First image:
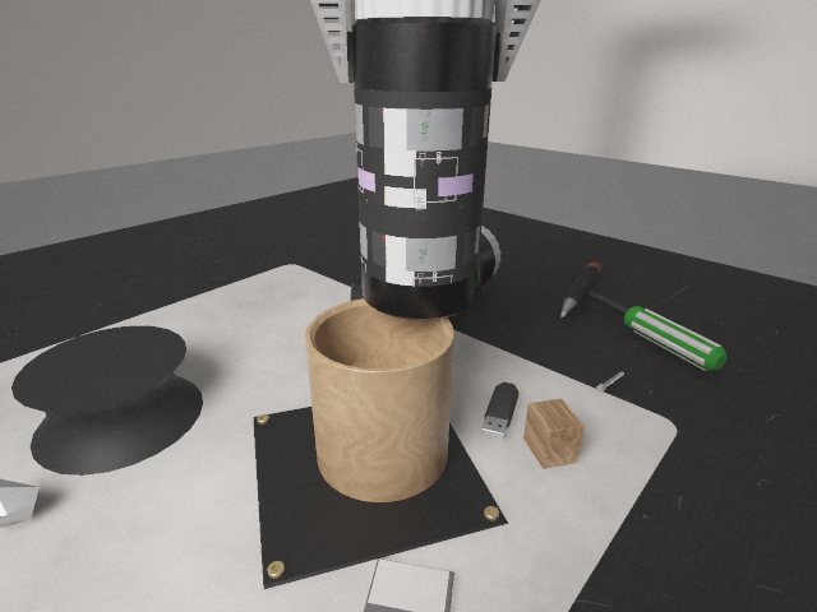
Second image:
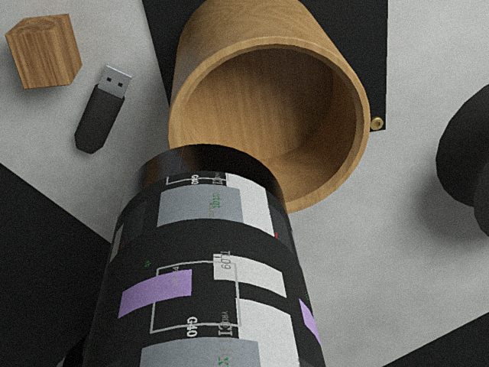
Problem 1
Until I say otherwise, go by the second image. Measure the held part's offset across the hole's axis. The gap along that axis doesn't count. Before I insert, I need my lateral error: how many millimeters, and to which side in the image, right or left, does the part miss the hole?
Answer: 25.1 mm, left
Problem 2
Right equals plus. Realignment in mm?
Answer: 25.1 mm
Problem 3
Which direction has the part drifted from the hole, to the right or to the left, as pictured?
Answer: It has drifted to the left.
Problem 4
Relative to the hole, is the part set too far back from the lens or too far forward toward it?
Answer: Too far back from the lens, 25.1 mm.
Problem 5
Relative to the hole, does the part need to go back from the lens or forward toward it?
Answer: Forward toward the lens, 25.1 mm.
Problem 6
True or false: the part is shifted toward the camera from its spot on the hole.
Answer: False
